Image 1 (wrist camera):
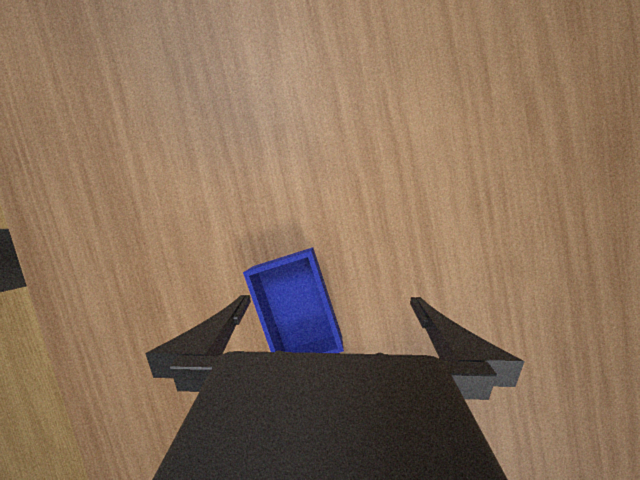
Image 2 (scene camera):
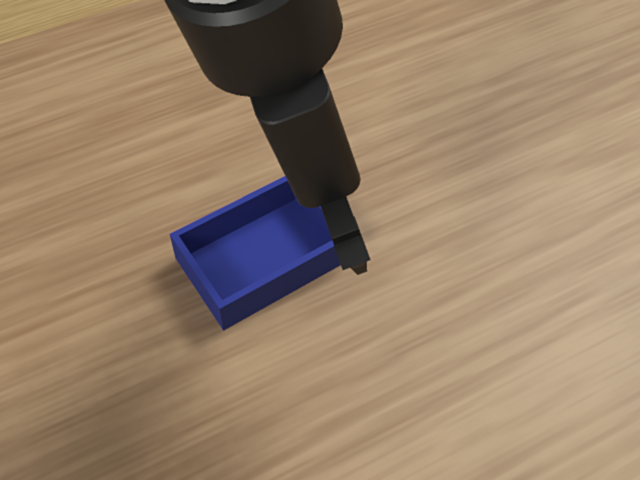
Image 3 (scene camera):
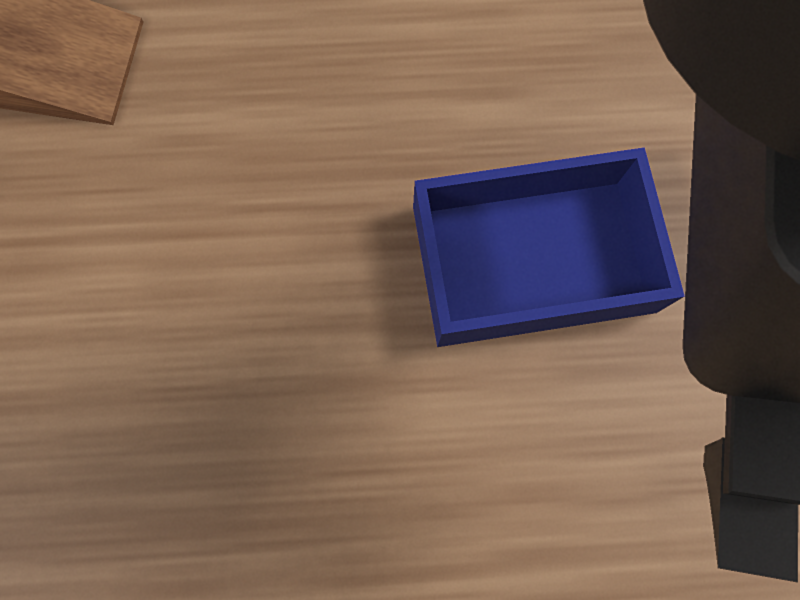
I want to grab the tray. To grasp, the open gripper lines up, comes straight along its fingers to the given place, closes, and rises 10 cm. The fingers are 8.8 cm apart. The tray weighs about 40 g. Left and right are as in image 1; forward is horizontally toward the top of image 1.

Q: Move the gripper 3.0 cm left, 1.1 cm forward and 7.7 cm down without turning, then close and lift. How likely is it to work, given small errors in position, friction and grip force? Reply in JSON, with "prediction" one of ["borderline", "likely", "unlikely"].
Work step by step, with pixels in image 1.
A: Open fingertips: [244, 256] and [346, 256]
Their height above the table: 1.8 cm
Way in: clear.
The fingers overlap it by 1.1 cm from their tips.
They meet a corner or a slope.
That's too steep for friction to hold.
Answer: {"prediction": "unlikely"}
